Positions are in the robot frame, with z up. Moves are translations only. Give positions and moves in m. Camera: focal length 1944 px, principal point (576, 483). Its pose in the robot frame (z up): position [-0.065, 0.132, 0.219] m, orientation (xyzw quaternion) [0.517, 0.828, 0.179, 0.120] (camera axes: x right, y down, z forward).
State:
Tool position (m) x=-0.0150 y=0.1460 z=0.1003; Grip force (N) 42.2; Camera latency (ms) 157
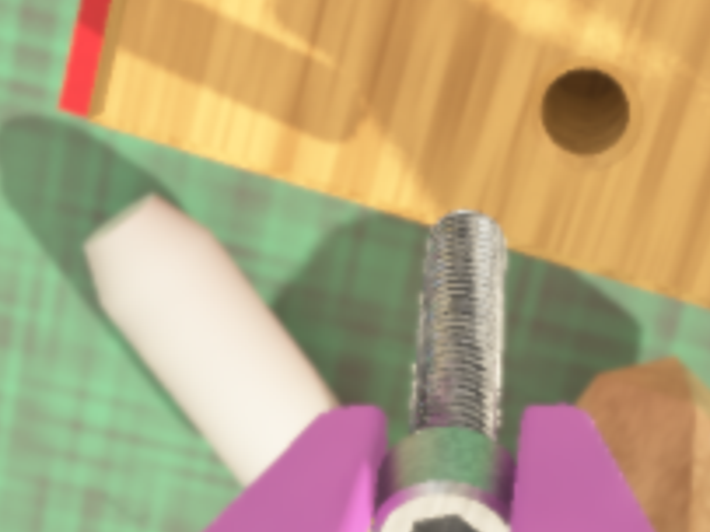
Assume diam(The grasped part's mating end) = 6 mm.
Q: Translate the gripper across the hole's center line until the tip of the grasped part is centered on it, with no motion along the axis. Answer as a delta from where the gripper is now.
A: x=-0.0103 y=0.0049 z=0.0000
